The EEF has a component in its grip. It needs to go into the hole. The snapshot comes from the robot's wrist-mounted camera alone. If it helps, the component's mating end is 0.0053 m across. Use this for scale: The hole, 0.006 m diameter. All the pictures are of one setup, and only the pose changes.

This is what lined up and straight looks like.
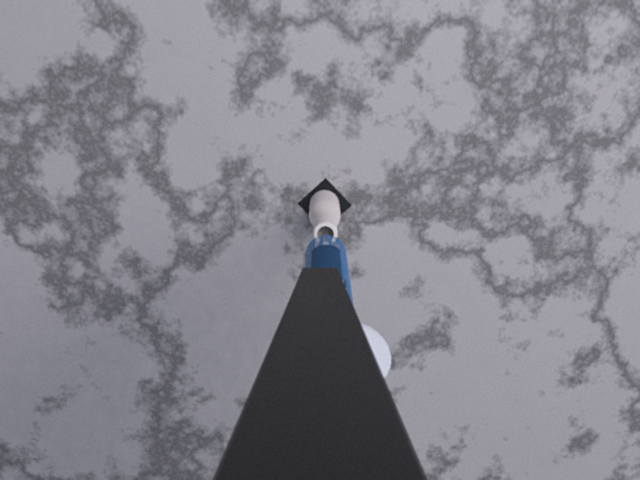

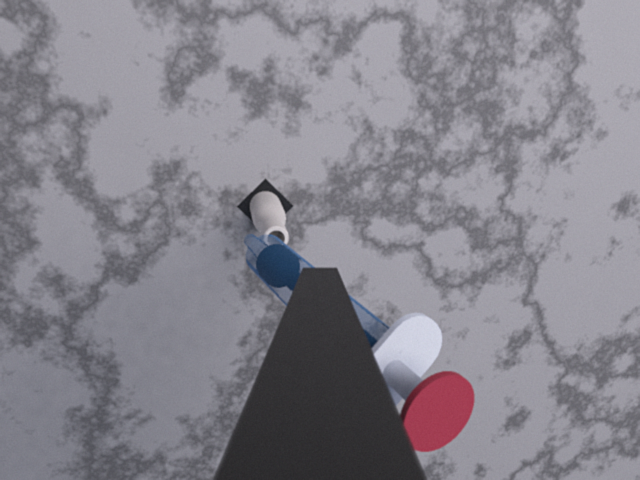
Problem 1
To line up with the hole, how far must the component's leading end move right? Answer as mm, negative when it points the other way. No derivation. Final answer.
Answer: 8.6

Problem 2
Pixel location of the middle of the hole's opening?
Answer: (276, 238)

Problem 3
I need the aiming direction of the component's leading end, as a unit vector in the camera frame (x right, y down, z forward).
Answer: [-0.44, -0.30, 0.84]

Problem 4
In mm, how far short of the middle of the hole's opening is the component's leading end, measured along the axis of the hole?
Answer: 0.7 mm

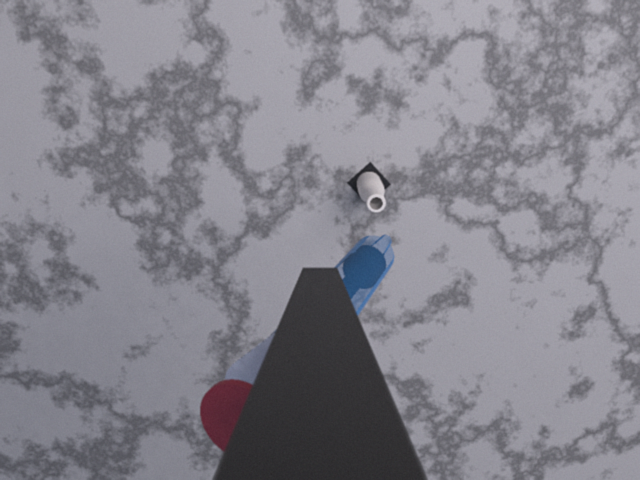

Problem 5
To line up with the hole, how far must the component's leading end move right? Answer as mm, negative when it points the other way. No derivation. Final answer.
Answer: 3.1

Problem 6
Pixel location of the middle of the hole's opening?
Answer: (376, 203)

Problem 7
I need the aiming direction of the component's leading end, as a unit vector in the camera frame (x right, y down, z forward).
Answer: [0.35, -0.31, 0.88]

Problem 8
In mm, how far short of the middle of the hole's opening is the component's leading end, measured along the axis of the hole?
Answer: 65.9 mm

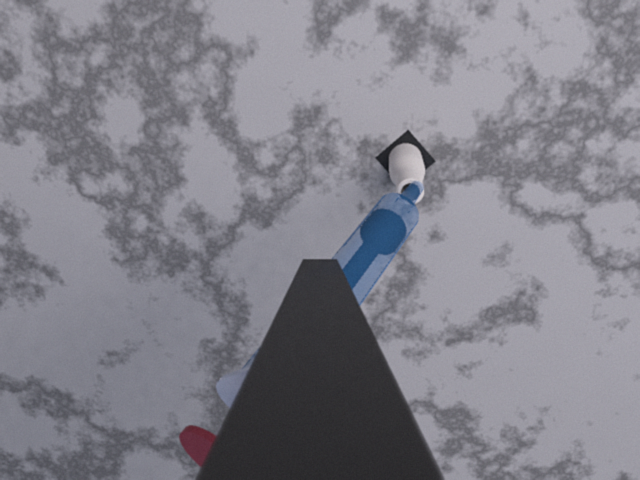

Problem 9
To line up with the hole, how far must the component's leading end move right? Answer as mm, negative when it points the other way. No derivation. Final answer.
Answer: -2.4

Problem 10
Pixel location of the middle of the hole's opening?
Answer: (410, 192)

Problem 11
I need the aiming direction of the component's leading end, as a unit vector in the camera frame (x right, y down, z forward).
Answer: [0.50, -0.57, 0.65]

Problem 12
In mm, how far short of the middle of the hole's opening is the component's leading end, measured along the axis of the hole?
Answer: 1.7 mm
